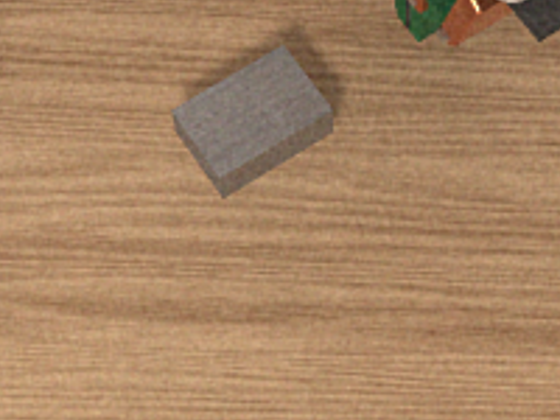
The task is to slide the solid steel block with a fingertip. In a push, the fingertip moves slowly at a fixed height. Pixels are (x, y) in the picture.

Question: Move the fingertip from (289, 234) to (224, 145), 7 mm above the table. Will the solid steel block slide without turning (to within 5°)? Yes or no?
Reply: No
